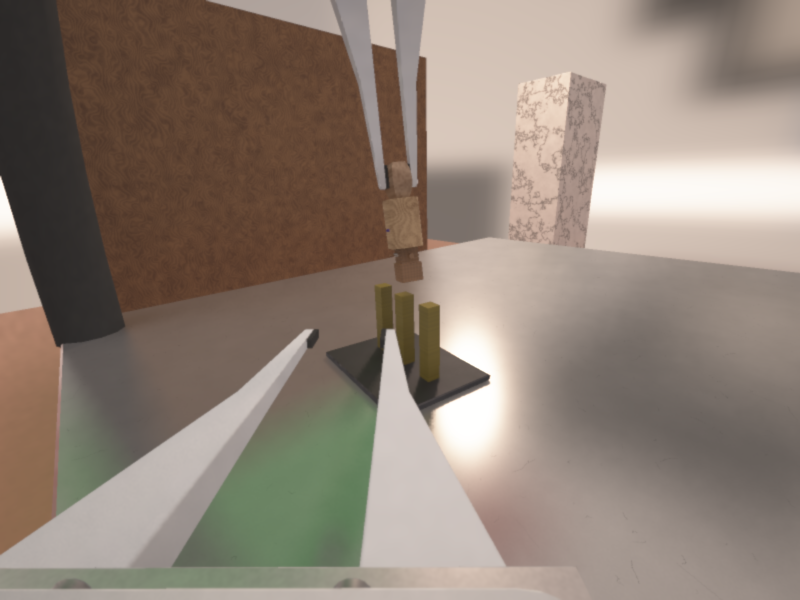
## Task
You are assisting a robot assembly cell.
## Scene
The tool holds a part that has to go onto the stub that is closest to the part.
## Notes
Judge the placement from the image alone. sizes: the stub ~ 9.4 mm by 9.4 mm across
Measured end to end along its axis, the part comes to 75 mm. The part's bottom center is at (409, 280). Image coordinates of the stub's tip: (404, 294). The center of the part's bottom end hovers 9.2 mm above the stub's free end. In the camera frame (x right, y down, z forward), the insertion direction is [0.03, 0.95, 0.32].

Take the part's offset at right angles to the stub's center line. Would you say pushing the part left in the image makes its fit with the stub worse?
No
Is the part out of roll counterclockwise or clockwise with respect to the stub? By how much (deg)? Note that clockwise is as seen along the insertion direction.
15° clockwise
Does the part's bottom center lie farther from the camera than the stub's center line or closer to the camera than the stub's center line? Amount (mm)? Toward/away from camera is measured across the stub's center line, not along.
Hard to tell from this view: probably between 7.0 mm closer and 3.0 mm farther. I'd look again from closer, or from another side.
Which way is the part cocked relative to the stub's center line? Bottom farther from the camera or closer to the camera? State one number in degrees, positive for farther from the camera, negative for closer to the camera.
-6
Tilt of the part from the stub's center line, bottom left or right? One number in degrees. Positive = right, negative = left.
5
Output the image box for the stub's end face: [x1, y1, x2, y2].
[394, 291, 413, 297]
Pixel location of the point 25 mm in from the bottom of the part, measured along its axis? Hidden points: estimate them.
(405, 243)
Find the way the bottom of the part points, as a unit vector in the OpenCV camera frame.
[0.12, 0.97, 0.21]
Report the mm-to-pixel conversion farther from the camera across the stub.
0.4
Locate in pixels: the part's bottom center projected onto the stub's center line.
(403, 280)
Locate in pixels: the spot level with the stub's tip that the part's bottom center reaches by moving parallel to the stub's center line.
(409, 293)
